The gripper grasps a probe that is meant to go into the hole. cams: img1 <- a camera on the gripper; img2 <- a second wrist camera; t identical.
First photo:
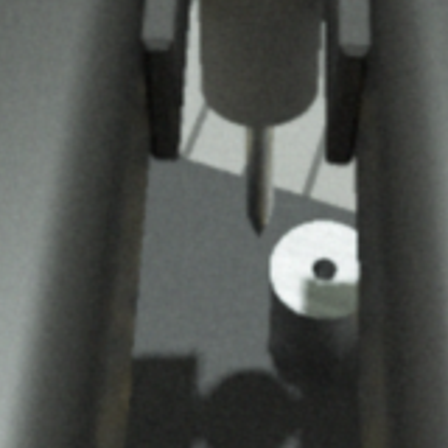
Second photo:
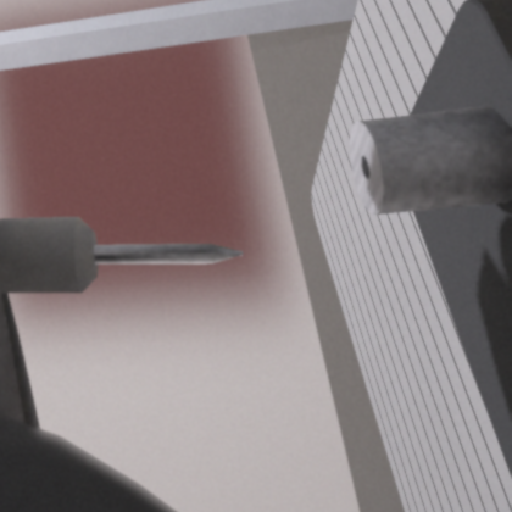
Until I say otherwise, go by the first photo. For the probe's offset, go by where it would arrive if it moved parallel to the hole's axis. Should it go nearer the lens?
No

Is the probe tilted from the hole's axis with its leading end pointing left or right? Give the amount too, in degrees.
1° right

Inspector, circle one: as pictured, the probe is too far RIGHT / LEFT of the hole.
Left

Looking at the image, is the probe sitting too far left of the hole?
Yes

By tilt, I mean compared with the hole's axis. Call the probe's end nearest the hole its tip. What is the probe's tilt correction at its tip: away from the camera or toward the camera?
The tip needs 6° away from the camera.

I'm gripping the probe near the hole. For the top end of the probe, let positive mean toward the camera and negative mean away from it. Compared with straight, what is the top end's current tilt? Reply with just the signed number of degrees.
-6
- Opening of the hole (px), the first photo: (324, 268)
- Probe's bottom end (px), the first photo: (258, 236)
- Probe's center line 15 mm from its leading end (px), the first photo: (259, 127)
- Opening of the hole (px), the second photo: (365, 167)
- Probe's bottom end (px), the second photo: (243, 253)
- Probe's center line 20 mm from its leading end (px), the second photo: (82, 254)
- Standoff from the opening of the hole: 15 mm
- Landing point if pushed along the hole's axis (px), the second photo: (376, 241)
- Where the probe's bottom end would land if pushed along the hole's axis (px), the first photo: (256, 316)

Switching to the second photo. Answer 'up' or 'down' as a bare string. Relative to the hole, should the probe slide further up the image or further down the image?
up

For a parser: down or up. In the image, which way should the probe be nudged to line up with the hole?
up
